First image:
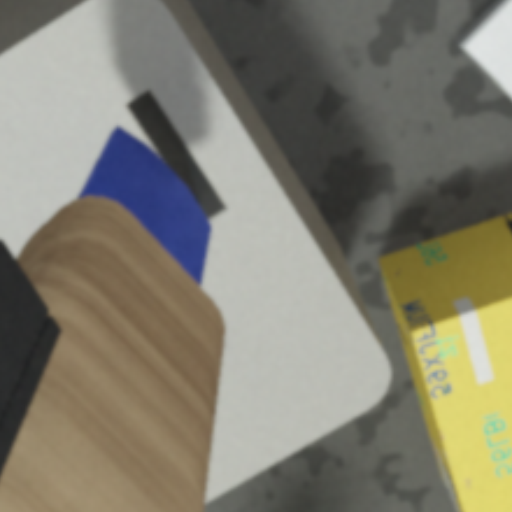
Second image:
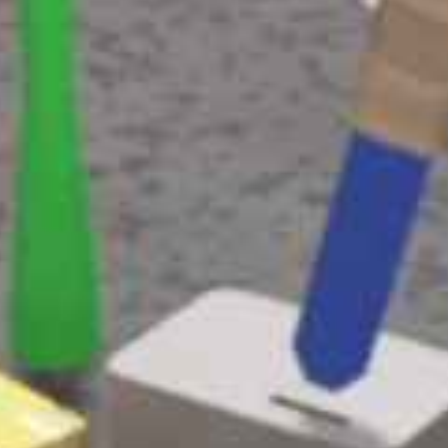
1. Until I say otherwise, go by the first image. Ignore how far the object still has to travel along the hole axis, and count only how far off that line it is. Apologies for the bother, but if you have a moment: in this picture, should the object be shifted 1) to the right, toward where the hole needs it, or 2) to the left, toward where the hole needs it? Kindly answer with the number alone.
1
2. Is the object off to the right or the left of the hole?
It's off to the left.
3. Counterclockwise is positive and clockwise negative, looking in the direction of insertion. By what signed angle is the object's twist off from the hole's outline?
+11°
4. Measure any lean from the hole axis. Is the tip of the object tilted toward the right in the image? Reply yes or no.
yes
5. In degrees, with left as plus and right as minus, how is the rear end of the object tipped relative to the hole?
+6°
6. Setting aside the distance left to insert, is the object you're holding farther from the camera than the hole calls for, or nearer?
Nearer
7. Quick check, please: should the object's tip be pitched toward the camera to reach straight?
Yes
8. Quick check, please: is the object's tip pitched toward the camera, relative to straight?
No
